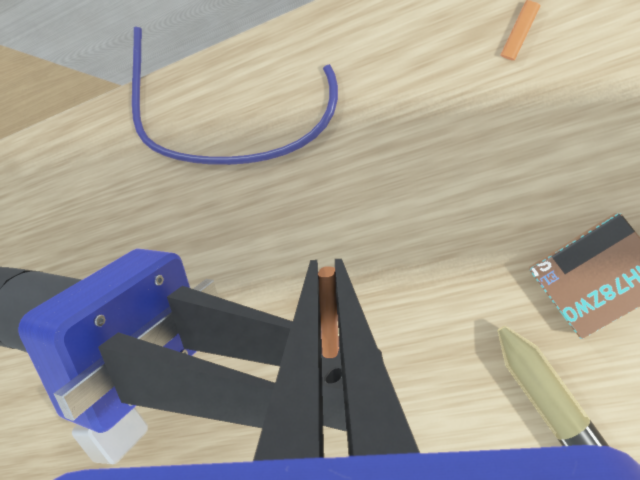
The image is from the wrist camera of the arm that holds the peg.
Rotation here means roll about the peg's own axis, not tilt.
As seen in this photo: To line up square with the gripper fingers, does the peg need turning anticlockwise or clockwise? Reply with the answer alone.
anticlockwise
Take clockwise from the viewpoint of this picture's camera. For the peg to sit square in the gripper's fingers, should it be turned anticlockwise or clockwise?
anticlockwise
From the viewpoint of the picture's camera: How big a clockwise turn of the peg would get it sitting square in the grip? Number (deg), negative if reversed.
-10.7
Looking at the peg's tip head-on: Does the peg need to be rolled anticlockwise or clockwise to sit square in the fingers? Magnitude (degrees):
clockwise, 10.7°
